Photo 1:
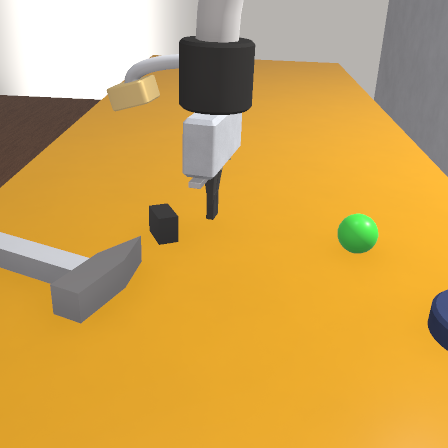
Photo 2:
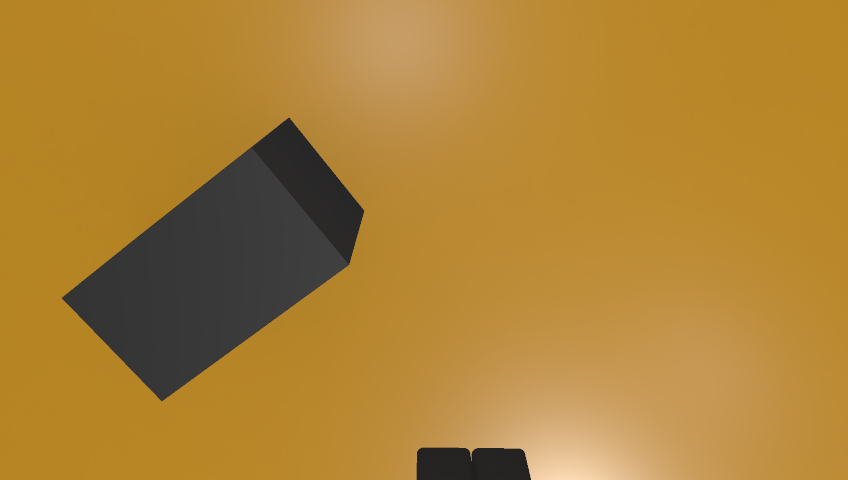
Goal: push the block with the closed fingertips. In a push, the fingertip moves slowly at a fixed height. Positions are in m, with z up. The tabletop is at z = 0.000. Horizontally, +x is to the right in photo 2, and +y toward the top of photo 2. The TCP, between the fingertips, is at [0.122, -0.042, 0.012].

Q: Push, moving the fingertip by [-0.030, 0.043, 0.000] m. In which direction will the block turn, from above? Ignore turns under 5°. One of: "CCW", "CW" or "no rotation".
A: CCW

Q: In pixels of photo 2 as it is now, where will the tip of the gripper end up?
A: [294, 240]
